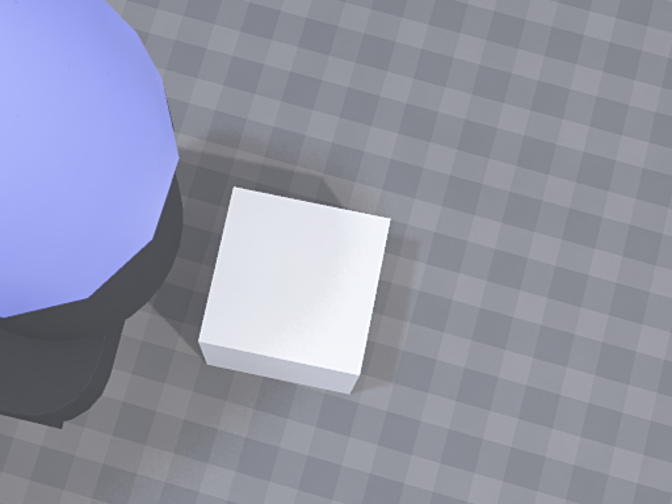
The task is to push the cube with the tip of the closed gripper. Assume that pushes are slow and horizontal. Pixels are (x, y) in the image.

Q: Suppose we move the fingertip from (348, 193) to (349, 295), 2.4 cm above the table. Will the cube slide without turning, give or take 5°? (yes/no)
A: no
